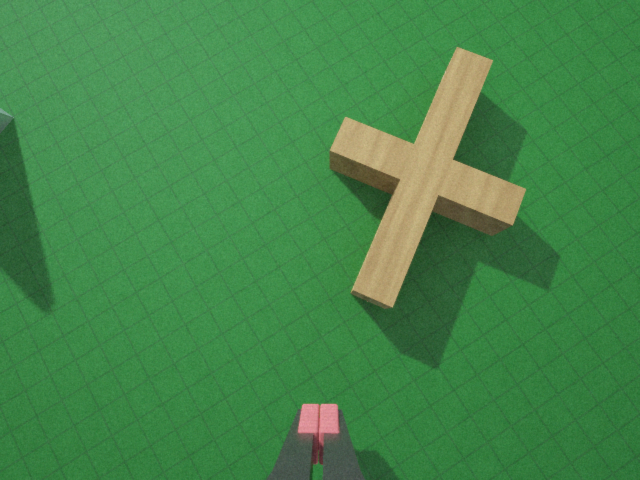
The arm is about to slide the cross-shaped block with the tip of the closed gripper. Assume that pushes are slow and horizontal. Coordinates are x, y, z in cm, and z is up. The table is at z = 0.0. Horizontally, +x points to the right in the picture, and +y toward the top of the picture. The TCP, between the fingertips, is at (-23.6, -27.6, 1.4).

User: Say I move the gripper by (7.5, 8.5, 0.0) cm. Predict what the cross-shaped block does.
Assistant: It slides, and turns counterclockwise by about 45° (seen from above).

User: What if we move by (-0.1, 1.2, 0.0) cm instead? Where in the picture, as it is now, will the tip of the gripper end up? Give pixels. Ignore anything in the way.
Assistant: (318, 380)

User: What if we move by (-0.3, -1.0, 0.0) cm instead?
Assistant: (310, 449)

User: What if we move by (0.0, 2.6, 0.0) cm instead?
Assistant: (320, 336)
